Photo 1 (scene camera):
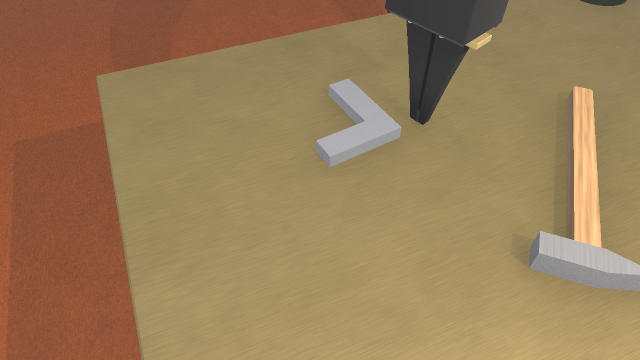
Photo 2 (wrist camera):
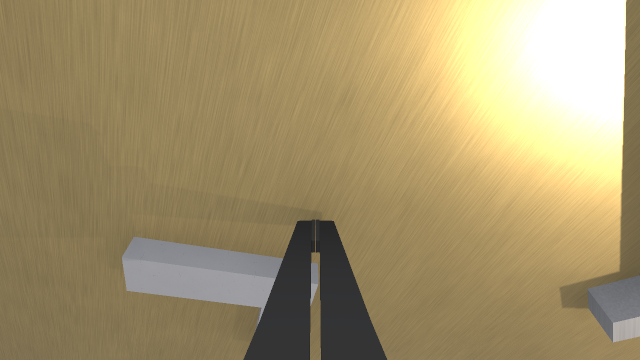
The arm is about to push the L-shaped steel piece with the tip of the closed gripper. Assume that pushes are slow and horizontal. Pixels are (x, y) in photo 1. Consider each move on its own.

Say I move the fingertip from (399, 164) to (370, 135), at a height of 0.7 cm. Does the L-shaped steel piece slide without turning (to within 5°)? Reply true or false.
true

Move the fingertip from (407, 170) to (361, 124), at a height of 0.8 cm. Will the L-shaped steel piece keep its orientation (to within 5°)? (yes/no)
yes

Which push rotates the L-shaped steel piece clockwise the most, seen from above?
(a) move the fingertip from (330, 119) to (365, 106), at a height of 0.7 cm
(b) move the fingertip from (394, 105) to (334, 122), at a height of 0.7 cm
(a)

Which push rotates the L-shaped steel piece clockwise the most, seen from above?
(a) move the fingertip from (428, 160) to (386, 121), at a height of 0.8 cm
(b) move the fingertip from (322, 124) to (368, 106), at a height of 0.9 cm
(b)
